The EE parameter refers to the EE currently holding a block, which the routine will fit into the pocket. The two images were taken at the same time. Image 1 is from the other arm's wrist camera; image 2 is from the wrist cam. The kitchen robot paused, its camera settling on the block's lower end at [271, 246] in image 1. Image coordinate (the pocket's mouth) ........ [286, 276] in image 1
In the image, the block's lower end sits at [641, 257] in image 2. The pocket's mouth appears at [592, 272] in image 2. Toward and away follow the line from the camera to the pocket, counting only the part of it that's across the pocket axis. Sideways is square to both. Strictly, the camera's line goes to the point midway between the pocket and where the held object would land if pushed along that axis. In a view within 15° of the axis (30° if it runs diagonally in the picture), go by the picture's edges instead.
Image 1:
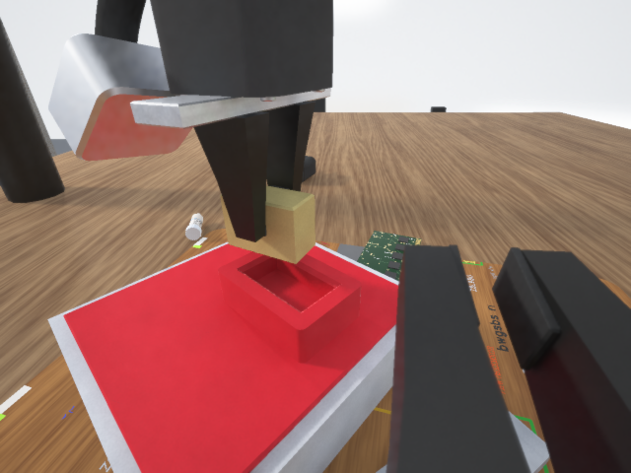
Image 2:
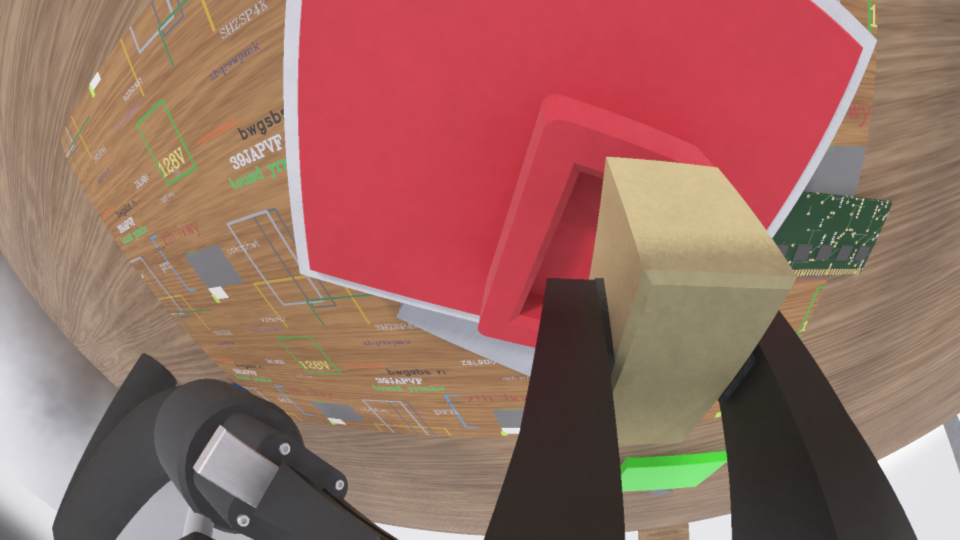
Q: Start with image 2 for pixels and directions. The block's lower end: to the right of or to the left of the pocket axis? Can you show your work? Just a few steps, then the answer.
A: Leading end at [641, 257], pocket at [592, 272]
Gap along the axis ≈ 9.3 mm
Pushed straight in, it lands at [632, 227]
Its miss has a component of 48.7 px right
Scale that way ≈ 4.85 px/mm
Offset = 48.7 / 4.85 = 10.0 mm
So: Right

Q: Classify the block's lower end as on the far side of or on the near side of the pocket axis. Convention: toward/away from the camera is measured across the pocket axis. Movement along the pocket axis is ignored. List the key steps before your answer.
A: Image 2: leading end at [641, 257], pocket at [592, 272]
Image 1: leading end at [271, 246], pocket at [286, 276]
Let g be the gap along the axis, d the offset away from image 2's camera, and s the offset to the right in image 2
s ≈ 10.0 mm
In image 2 it looks -1.4 mm out along the axis: 0.66 g + 0.75 d - 0.07 s = -1.4
In image 1 it looks 14.7 mm out along the axis: 0.81 g - 0.16 d + 0.57 s = 14.7
Solving: g = 9.3 mm, d = -9.1 mm
So: Near side

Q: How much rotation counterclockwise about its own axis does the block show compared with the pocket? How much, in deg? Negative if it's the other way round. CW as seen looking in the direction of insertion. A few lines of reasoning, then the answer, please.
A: Across its leading end, its midline runs from [597, 255] to [682, 259]
Matched to the pocket, that would run from [600, 244] to [678, 268]
So it's rolled about 16° counterclockwise
So: 16
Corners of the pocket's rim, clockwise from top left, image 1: [242, 268], [275, 251], [335, 284], [301, 308]
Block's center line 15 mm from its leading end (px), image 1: [269, 217]
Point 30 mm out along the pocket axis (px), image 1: [282, 216]
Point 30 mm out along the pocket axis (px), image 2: [604, 397]
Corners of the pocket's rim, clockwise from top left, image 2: [580, 175], [679, 210], [597, 339], [518, 320]
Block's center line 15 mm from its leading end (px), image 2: [659, 321]
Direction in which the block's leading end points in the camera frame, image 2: [0.14, -0.65, 0.75]
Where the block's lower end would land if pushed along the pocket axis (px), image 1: [273, 262]
